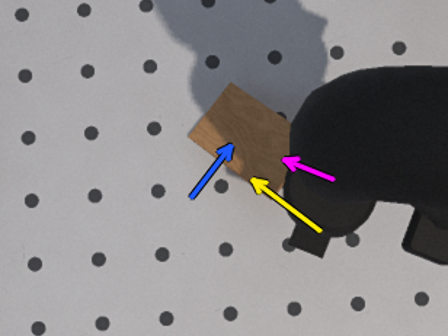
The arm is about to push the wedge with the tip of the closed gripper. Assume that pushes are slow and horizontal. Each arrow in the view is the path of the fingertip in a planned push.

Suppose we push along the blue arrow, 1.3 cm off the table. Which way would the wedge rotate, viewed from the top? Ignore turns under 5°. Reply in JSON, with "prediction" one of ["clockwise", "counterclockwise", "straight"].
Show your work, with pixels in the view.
The push goes from (191, 196) to (230, 146).
In the view, it goes mostly up.
The center of mass is at (262, 148).
The push's line passes left of the center of mass.
Pushing up, left of the center of mass, turns it clockwise.
Answer: {"prediction": "clockwise"}
